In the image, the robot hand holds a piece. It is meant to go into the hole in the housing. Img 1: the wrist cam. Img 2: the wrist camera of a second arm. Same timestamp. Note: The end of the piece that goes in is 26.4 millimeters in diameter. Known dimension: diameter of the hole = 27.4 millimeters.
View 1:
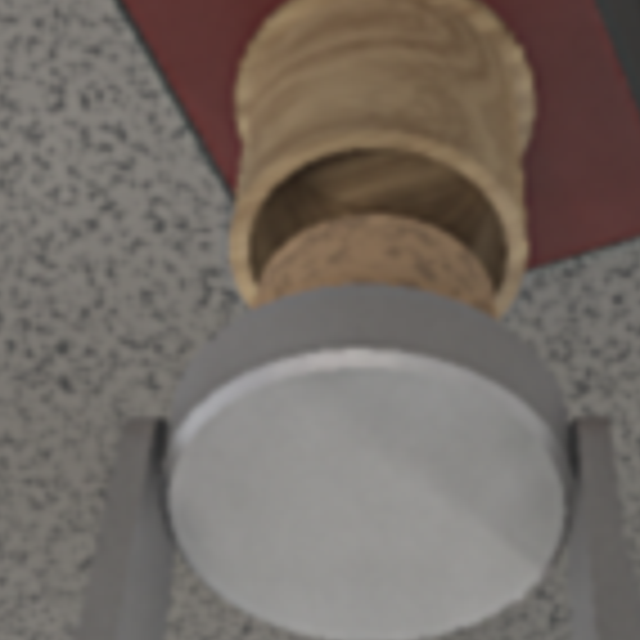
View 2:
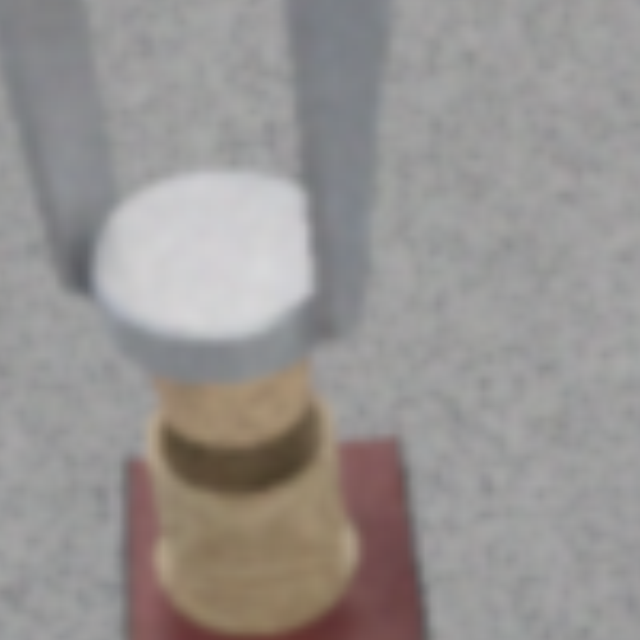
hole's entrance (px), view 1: (377,255)
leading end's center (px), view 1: (375,312)
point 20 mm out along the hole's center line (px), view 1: (372,380)
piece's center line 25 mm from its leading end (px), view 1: (367,486)
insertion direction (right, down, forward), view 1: [0.00, -0.68, 0.73]
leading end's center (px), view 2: (234,391)
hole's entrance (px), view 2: (240,434)
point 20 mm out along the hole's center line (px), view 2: (228,341)
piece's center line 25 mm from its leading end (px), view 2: (218,267)
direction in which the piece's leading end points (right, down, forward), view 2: [0.03, 0.59, 0.81]
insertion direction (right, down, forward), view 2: [0.03, 0.59, 0.81]
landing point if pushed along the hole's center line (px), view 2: (240,434)
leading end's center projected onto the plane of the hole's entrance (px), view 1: (377,255)
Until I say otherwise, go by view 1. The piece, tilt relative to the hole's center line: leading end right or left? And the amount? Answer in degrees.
0 degrees
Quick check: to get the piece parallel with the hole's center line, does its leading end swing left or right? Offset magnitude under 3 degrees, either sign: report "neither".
neither
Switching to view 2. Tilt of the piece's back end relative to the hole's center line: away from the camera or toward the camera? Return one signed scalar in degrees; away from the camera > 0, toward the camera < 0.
0
